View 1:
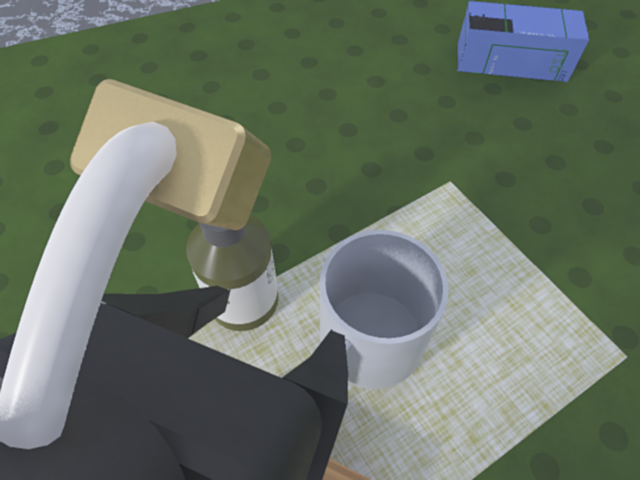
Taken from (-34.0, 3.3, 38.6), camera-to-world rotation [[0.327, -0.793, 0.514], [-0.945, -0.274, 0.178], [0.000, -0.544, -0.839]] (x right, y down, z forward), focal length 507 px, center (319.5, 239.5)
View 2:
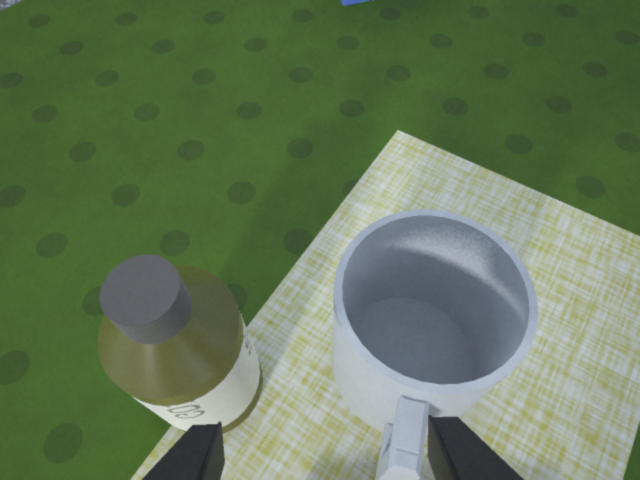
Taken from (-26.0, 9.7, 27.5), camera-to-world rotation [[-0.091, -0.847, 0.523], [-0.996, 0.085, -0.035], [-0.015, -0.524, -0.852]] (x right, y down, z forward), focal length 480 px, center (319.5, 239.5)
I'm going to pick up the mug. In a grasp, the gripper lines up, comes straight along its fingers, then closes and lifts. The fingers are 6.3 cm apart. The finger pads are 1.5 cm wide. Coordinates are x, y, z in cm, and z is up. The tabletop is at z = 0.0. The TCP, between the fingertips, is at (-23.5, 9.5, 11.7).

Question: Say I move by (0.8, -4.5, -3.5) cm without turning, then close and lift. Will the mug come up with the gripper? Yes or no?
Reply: Yes

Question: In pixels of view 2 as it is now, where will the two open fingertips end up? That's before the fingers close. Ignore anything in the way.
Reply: (358, 421) and (523, 416)

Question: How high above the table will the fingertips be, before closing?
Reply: 8.2 cm

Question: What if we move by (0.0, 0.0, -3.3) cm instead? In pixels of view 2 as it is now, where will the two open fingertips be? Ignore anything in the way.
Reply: (240, 456) and (411, 451)

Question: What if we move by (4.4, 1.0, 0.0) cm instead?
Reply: (197, 313) and (374, 307)

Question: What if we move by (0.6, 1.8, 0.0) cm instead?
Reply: (167, 428) and (368, 421)

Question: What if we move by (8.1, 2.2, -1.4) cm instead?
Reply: (180, 246) and (330, 241)

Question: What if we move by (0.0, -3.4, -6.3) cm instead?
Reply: (332, 458) and (481, 453)

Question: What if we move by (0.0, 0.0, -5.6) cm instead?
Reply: (249, 464) and (403, 459)

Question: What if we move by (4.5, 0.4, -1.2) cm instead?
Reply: (220, 322) and (386, 317)
